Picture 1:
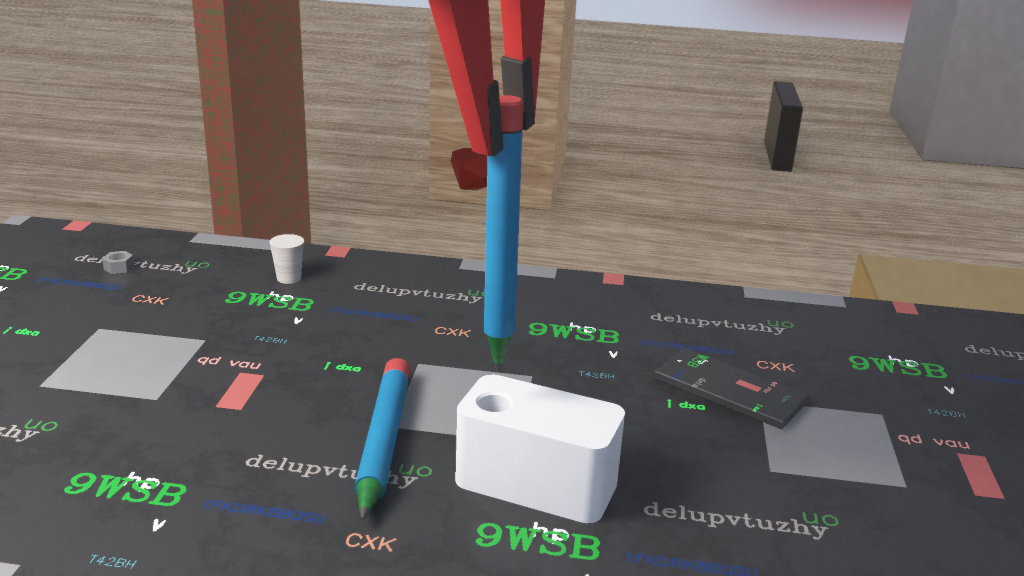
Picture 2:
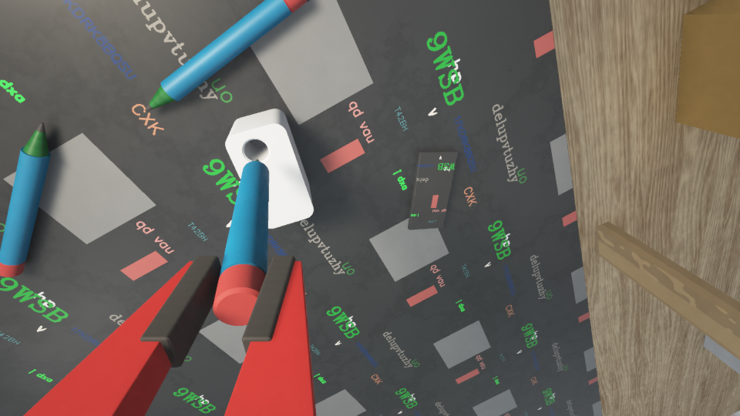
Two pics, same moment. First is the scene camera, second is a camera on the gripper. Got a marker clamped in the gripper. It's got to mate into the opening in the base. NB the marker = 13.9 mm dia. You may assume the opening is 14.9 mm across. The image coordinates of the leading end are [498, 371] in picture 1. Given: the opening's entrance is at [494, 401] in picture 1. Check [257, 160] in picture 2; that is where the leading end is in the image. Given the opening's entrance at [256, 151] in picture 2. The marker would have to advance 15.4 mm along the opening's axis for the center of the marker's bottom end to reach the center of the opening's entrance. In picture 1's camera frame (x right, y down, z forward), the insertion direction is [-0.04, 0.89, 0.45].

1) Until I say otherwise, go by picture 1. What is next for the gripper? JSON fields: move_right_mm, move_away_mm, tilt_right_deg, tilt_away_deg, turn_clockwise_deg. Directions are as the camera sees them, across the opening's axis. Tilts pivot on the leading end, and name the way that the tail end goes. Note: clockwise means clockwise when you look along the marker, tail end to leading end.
{"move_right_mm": -1.2, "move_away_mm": -1.1, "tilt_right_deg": 1, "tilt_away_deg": -2, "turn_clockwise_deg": 0}
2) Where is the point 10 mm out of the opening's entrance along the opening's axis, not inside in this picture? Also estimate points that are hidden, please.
[495, 382]
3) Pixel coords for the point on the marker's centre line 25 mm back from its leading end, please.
[499, 321]
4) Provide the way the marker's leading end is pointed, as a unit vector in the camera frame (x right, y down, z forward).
[-0.03, 0.91, 0.42]
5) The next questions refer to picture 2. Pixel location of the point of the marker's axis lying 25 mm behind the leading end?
[255, 176]
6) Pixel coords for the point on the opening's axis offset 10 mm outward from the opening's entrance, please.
[255, 156]
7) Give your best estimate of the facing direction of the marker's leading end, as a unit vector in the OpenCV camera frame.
[-0.24, -0.45, 0.86]
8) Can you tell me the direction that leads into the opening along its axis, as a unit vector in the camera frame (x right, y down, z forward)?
[-0.22, -0.48, 0.85]
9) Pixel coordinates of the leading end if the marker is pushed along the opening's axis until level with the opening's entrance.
[258, 151]
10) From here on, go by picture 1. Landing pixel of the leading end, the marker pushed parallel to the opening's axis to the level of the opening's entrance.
[497, 400]
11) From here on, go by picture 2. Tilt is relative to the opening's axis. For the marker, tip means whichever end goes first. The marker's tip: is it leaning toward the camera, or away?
away
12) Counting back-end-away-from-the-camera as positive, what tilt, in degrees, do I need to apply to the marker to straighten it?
2 degrees
